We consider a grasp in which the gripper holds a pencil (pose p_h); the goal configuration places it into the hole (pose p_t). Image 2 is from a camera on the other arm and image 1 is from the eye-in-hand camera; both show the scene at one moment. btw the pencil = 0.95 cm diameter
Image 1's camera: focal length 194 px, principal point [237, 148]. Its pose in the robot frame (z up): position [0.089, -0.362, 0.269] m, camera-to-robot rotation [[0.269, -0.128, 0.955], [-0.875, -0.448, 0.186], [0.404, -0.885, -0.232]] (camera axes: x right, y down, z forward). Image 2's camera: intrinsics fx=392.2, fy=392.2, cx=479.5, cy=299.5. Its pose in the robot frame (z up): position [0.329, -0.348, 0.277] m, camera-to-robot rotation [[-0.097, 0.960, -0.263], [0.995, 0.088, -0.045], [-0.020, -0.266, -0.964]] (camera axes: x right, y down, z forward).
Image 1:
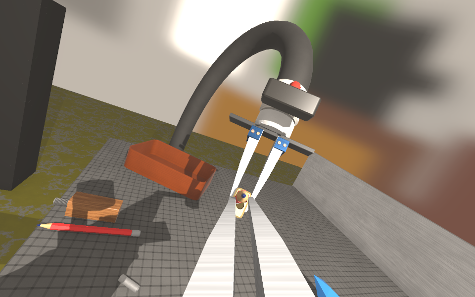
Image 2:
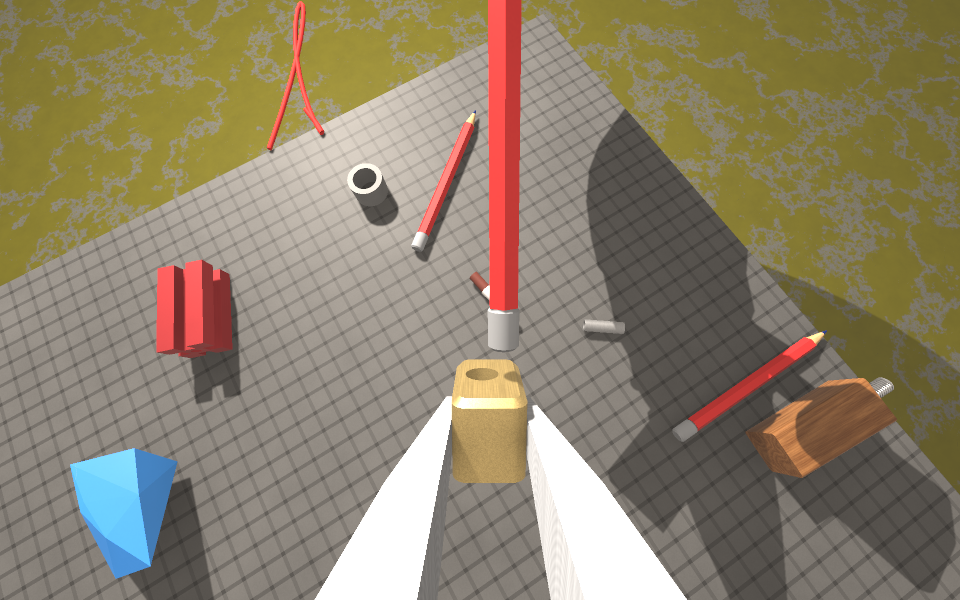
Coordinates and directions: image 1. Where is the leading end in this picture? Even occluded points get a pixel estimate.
[236, 199]

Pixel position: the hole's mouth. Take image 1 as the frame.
[240, 205]

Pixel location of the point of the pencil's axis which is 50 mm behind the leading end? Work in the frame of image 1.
[238, 198]

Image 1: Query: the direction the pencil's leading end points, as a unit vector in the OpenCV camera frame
[-0.03, 0.27, 0.96]

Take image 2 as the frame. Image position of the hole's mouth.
[482, 373]

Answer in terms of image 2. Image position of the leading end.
[503, 347]

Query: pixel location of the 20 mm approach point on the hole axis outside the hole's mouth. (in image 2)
[482, 313]

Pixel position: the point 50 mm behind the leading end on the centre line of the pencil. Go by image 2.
[503, 178]

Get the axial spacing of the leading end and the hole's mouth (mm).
10.2 mm

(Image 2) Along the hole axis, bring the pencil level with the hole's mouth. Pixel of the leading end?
[503, 378]

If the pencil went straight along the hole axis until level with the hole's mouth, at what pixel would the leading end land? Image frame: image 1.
[236, 199]

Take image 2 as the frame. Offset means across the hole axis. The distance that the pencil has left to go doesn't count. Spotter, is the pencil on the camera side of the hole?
Yes

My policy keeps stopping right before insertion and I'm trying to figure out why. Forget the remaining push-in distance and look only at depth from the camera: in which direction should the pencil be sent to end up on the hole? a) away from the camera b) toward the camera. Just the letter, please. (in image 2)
a

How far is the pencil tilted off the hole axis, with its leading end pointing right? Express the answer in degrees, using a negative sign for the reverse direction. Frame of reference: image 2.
1

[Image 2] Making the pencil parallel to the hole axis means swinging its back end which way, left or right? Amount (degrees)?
Right, 1°

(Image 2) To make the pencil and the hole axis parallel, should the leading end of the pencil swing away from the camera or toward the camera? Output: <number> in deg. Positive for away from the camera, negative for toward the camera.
-2

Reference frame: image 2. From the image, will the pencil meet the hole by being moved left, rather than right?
Yes

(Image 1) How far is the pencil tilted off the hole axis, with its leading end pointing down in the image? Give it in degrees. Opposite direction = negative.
2

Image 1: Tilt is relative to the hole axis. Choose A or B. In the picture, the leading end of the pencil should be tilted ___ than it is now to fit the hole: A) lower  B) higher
B

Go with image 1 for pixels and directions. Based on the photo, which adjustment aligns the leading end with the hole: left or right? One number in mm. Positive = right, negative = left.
4.1

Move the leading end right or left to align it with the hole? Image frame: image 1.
Right

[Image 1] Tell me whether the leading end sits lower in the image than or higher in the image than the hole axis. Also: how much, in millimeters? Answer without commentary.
Higher, 6.6 mm

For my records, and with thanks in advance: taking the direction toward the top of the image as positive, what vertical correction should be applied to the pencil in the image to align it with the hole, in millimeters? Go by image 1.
-6.6 mm
